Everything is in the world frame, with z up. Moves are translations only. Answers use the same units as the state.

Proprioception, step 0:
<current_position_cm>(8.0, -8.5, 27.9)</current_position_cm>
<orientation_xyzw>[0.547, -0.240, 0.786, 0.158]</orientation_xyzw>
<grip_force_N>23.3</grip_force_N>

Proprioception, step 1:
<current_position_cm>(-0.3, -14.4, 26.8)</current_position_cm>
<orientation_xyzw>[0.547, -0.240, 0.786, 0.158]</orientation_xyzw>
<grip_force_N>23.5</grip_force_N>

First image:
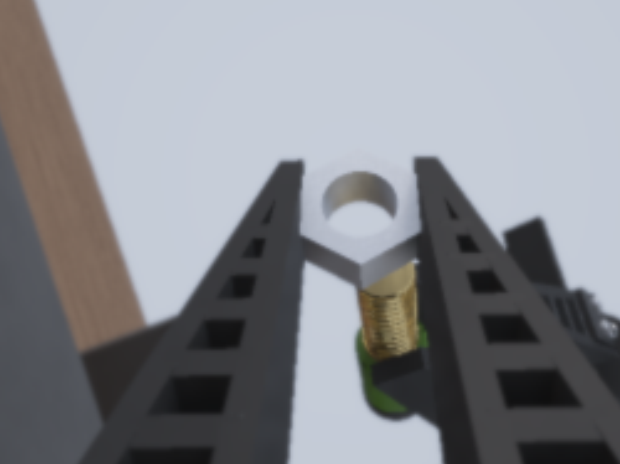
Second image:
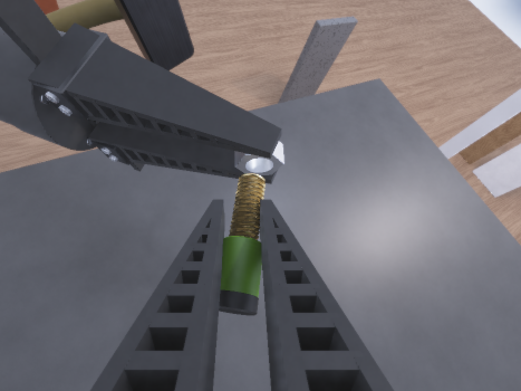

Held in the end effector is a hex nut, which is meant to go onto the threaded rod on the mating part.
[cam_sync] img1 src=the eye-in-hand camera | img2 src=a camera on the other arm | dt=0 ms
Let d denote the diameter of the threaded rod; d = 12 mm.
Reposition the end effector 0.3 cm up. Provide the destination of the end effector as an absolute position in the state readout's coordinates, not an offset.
(-0.3, -14.4, 27.1)
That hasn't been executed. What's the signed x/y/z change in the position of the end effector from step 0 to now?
(-8.3, -5.9, -1.1)
